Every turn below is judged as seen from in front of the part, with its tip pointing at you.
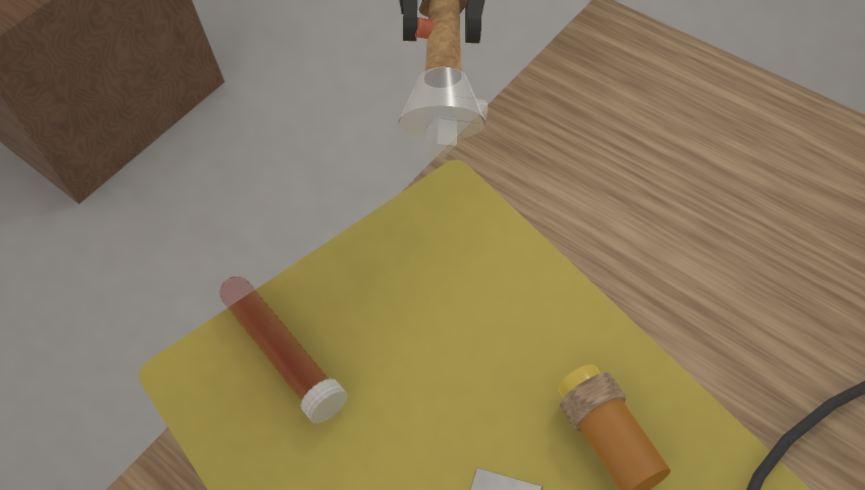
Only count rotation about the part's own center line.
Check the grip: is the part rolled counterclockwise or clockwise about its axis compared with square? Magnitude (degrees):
Clockwise, 16°
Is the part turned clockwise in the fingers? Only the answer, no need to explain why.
Yes
